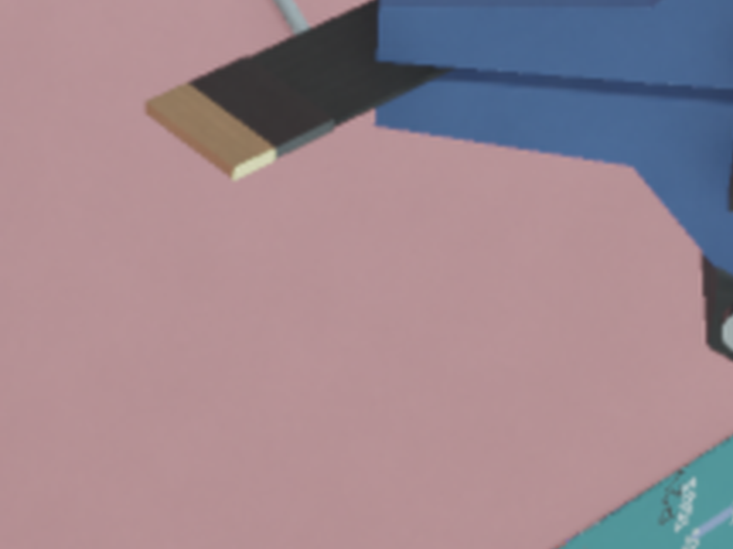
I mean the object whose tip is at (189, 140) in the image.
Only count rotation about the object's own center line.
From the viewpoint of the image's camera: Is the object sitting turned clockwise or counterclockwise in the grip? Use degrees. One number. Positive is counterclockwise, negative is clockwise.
-4
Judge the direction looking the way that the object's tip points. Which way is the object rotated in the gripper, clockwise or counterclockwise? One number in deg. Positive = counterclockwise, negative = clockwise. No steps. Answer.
+4
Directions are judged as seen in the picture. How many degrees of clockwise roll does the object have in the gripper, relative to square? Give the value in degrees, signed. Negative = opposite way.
+4
